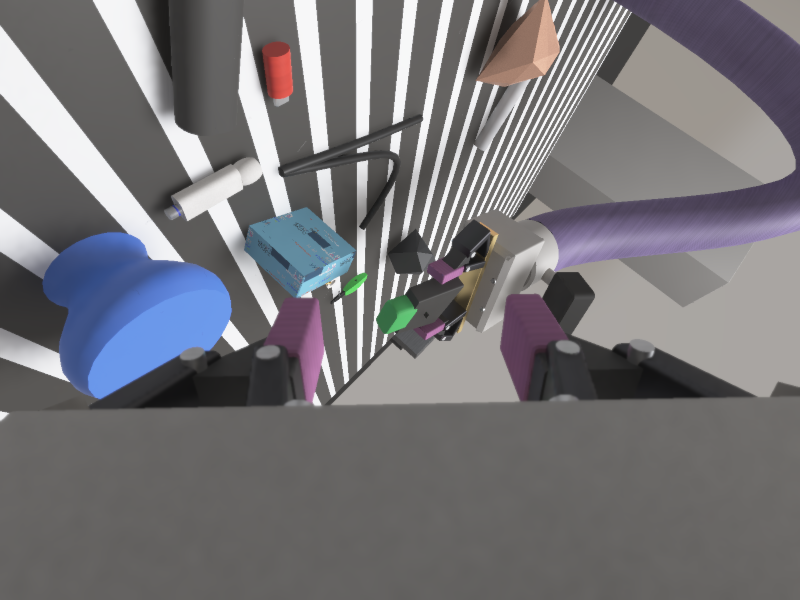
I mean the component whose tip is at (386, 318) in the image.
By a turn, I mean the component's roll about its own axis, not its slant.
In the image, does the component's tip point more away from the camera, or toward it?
toward
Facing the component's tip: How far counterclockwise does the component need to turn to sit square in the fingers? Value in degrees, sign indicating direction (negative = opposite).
+14.9
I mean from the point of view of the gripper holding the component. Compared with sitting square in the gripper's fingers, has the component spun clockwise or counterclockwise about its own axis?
counterclockwise
